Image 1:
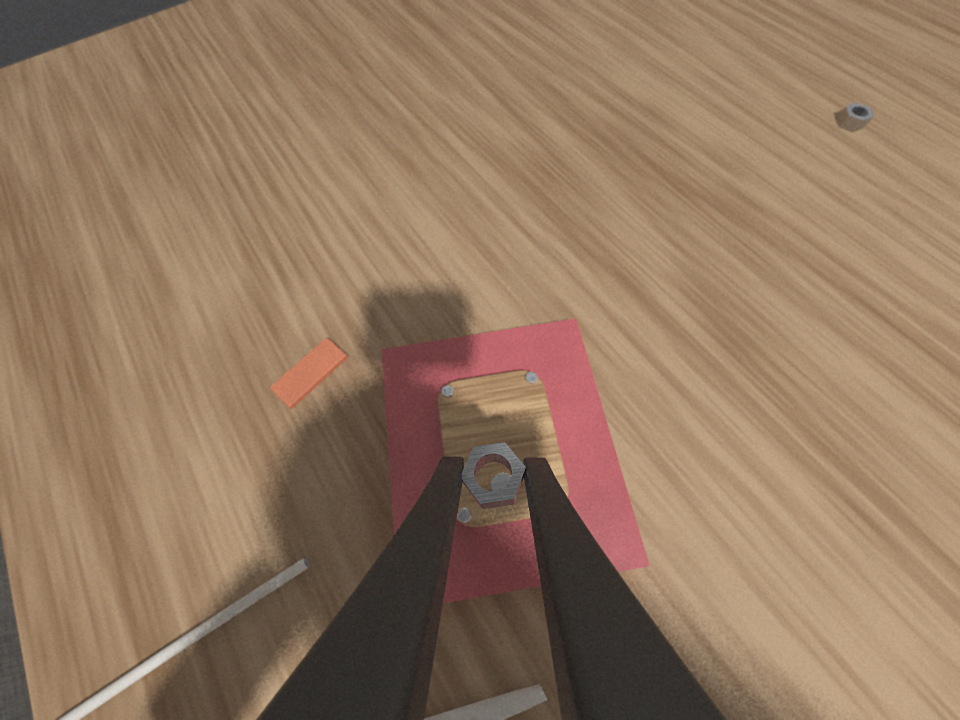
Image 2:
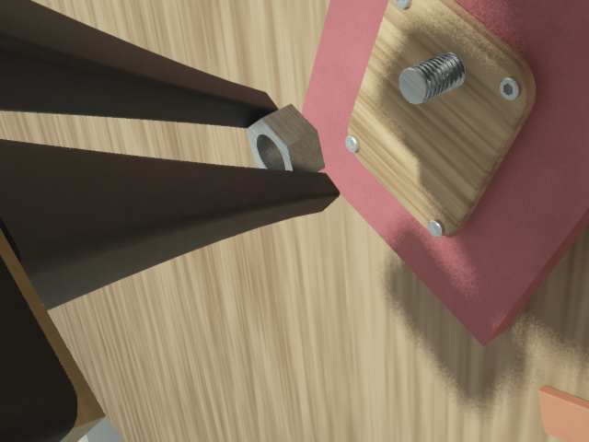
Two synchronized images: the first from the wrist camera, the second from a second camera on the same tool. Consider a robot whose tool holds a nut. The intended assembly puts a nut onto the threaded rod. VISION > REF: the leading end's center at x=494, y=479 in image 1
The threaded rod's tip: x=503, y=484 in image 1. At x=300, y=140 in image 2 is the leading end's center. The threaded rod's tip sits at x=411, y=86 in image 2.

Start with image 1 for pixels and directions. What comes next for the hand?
Swing the nut's tail end 2° to the right and 6° toward the bottom of the picture, pivoting on its leading end. Move the nut 4 mm to the right and 3 mm toward the top of the picture. Then slide it straight on.
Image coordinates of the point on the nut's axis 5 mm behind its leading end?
x=493, y=475
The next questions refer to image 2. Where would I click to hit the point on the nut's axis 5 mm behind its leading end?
x=283, y=149
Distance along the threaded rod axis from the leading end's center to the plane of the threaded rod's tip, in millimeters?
41 mm
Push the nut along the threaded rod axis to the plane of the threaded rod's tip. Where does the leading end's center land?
x=425, y=88
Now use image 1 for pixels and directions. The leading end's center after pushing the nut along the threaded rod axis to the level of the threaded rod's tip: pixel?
x=494, y=493
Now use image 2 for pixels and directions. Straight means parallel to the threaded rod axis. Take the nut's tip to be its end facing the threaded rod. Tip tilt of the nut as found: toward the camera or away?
As found, the tip is tilted 5° toward the camera.
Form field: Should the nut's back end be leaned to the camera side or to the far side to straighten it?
The back end should be leaned 5° to the camera side.
